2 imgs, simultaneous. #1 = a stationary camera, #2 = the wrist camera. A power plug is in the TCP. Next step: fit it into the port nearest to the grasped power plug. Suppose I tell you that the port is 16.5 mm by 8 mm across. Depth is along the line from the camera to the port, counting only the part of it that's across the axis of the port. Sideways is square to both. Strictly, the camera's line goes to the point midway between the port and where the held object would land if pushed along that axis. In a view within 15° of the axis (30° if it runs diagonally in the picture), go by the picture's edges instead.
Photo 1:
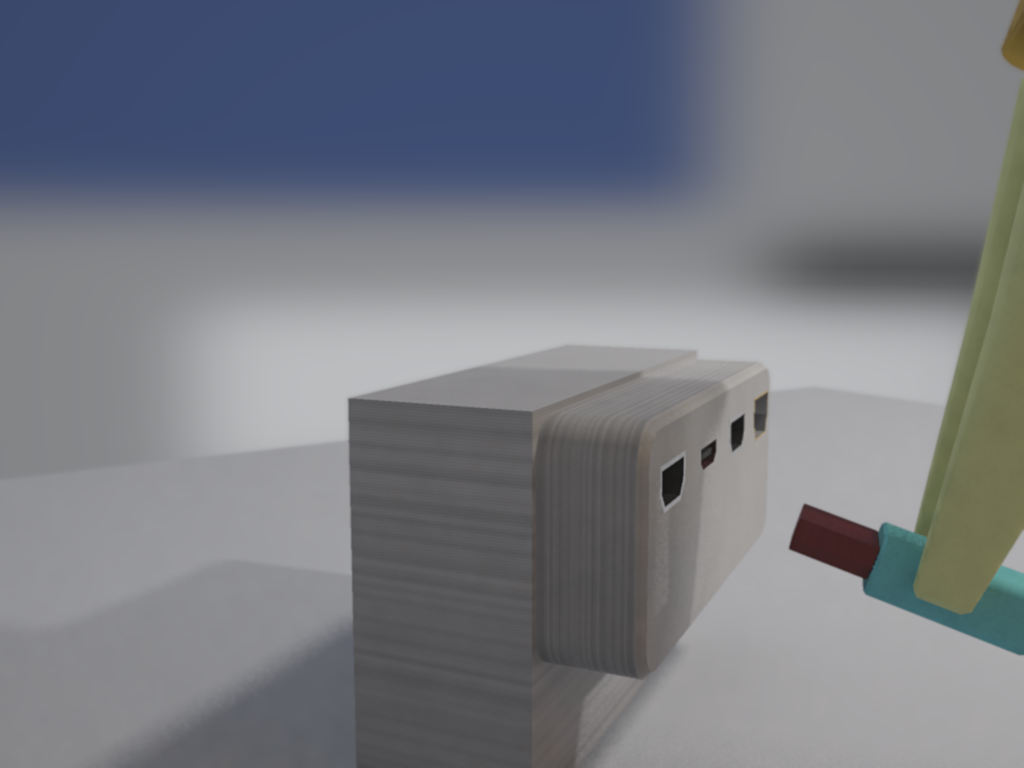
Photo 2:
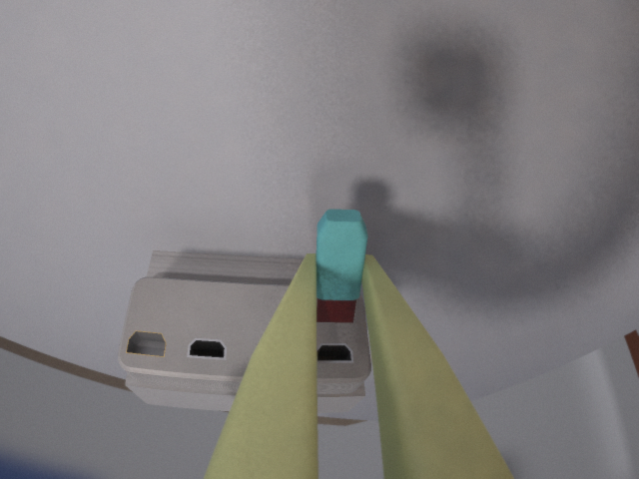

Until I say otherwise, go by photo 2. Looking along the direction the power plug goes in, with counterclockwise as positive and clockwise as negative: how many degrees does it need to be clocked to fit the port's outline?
4°
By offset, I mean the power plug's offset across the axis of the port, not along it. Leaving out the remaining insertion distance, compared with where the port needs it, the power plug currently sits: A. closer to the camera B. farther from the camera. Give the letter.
B
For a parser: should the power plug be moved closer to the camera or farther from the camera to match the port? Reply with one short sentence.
It should be moved closer to the camera.
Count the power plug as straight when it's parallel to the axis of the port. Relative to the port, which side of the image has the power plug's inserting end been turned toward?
Right
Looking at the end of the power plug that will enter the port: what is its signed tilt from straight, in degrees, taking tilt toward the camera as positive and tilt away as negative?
13°
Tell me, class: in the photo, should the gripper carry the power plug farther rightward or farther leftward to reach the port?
It should carry it farther rightward.
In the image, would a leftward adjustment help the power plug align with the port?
No
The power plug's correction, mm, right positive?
6.8 mm
